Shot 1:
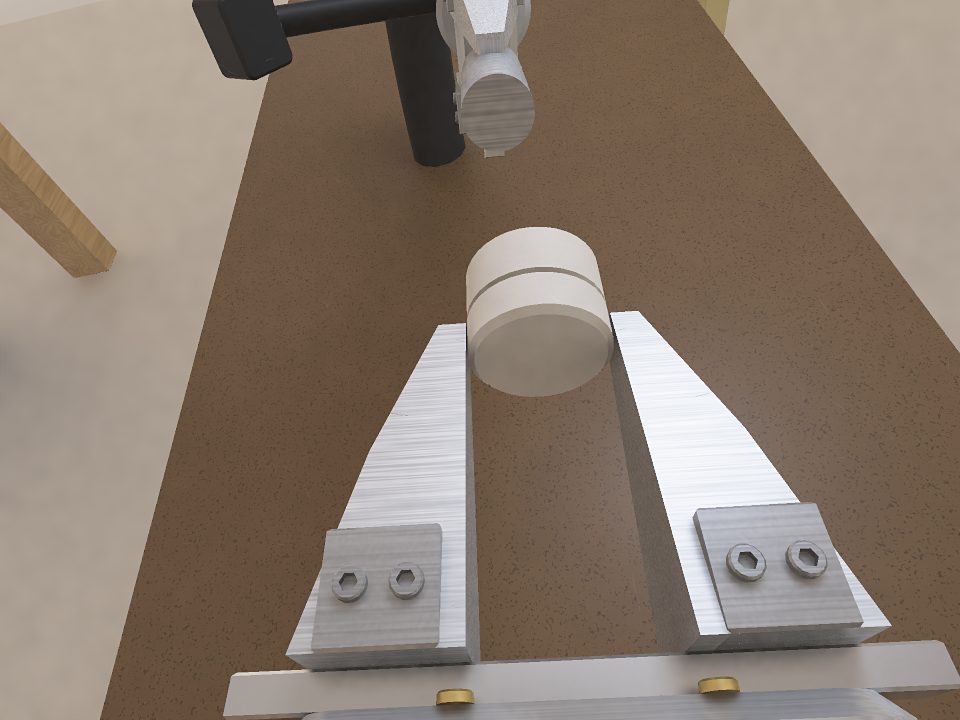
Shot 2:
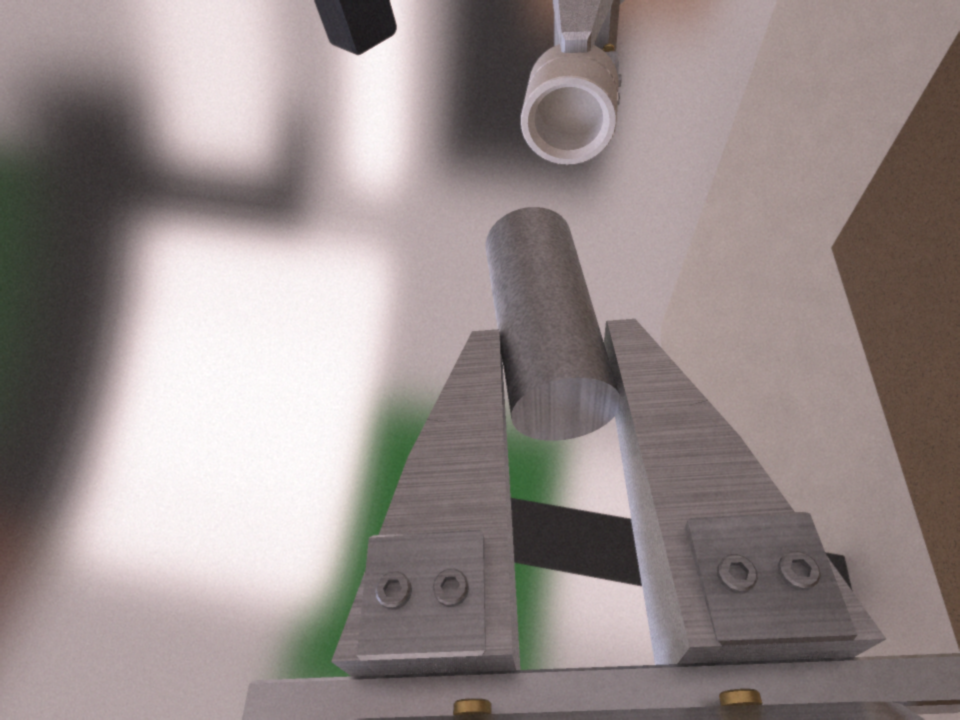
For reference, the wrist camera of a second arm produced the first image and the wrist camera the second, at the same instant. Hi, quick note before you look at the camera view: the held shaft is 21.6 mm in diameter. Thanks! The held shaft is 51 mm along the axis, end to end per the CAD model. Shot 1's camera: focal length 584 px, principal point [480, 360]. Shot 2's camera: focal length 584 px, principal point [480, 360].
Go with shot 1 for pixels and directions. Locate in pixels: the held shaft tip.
[497, 114]
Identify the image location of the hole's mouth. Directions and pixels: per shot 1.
[531, 277]
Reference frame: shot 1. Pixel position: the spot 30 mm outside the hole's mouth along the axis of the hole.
[522, 197]
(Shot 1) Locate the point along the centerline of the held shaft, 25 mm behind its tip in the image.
[494, 93]
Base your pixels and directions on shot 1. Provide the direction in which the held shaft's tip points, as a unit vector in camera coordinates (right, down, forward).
[0.02, 0.61, -0.80]
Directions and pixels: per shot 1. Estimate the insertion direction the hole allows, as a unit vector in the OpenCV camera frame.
[0.03, 0.79, -0.61]
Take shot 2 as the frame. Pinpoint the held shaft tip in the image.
[528, 242]
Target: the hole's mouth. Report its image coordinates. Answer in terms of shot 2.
[568, 123]
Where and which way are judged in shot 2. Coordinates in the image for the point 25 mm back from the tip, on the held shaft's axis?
[544, 314]
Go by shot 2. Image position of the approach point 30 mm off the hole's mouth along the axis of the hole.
[560, 180]
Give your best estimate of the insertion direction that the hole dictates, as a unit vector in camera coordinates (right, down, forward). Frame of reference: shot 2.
[0.16, -0.79, 0.59]
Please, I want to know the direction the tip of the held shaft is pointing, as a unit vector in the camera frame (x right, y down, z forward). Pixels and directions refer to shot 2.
[-0.09, -0.77, 0.63]
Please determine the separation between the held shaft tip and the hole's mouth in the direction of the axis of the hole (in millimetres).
62.5
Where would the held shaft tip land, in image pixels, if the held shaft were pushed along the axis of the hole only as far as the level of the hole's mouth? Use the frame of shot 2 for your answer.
[551, 110]
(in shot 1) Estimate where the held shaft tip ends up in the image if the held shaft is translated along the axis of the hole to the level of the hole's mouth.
[511, 261]
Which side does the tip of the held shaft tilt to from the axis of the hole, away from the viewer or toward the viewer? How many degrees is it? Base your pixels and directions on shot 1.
15° toward
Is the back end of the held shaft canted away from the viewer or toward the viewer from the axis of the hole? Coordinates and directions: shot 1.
Away
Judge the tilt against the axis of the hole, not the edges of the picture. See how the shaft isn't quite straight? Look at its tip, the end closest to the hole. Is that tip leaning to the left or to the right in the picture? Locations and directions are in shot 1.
Right
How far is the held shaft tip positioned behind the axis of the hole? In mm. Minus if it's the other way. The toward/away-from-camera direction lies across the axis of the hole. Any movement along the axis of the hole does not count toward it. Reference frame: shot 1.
-5.6
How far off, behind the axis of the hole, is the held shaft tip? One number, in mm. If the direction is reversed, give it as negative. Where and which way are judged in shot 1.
-5.6
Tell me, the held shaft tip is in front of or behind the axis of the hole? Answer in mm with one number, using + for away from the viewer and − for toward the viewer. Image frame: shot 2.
-3.8
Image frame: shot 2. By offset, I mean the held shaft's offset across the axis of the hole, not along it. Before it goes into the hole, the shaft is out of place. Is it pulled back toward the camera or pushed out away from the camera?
Pulled back
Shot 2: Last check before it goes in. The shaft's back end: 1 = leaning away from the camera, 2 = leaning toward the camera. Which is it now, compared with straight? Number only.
2
